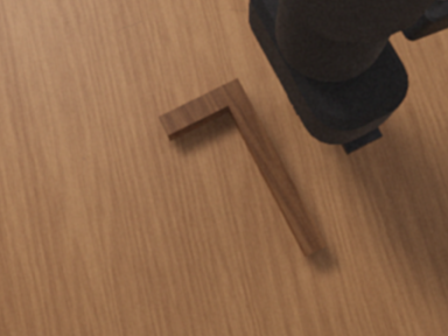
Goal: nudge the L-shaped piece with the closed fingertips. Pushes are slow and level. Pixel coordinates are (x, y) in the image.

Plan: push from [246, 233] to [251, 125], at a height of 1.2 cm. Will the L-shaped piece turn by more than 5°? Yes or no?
No
